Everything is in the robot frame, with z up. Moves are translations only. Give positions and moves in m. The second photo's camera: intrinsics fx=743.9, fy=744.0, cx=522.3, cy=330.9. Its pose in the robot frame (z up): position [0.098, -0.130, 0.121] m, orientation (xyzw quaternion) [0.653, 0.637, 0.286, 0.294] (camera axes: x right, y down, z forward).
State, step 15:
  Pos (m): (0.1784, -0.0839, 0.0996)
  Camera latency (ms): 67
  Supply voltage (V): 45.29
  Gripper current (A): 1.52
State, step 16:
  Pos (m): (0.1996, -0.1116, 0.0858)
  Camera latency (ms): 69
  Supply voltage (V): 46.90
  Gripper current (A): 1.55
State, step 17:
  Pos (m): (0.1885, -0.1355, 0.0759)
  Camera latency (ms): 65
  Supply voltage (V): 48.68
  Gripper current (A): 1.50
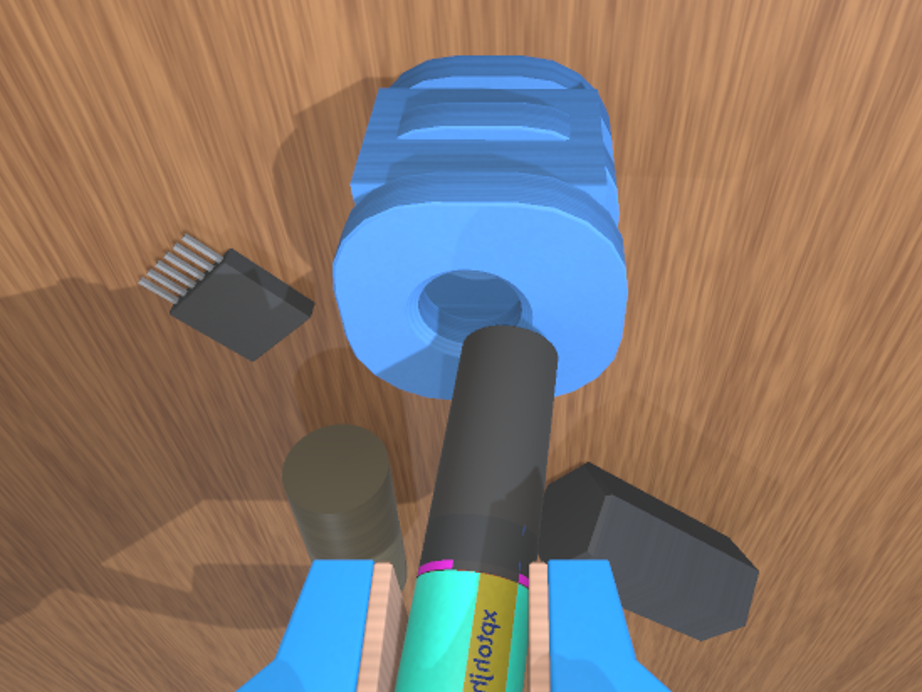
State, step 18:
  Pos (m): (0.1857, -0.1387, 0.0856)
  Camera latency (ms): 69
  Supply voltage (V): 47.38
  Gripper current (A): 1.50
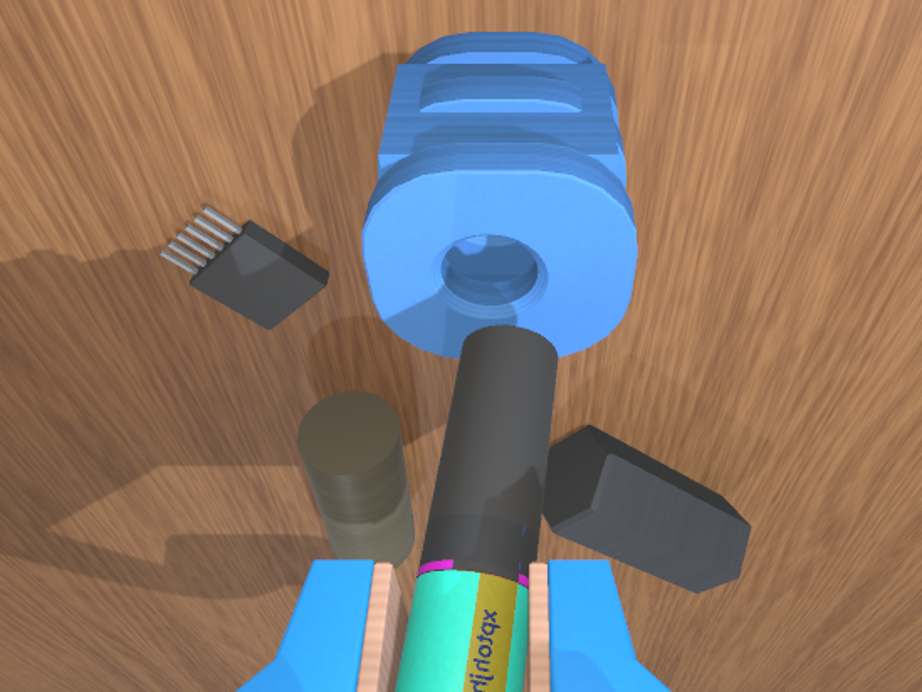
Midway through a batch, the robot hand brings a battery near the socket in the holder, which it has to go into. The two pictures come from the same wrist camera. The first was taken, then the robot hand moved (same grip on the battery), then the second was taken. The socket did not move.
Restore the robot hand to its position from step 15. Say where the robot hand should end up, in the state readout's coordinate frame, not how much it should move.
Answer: (0.1784, -0.0839, 0.0996)

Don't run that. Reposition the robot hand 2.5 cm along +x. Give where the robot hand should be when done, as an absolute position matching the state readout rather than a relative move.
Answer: (0.2107, -0.1387, 0.0856)

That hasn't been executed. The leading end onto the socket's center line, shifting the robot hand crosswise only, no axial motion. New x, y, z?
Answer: (0.1813, -0.1419, 0.0856)
